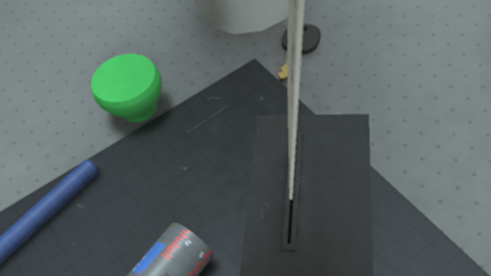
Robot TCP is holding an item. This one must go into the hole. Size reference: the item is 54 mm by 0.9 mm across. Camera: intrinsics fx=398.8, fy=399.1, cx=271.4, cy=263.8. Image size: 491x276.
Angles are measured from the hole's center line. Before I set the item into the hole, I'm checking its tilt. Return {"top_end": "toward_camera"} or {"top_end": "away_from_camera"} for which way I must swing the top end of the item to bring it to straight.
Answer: {"top_end": "away_from_camera"}
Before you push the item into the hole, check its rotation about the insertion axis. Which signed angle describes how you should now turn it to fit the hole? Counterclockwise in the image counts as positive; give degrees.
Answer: -4.0°
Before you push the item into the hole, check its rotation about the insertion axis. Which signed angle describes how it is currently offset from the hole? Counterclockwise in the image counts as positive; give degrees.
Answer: +4.0°
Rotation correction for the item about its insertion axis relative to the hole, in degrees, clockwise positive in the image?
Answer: +4.0
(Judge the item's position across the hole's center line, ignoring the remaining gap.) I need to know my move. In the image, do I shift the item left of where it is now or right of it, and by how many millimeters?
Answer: Left of it, 0.7 mm
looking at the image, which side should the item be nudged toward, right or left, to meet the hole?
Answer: left
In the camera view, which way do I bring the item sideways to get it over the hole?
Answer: To the left
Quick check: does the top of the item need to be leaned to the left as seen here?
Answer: Yes.
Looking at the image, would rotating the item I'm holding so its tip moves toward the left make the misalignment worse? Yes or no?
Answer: Yes
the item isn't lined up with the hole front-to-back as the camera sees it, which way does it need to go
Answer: back, away from the camera
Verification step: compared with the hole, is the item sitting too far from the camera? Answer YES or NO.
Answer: NO
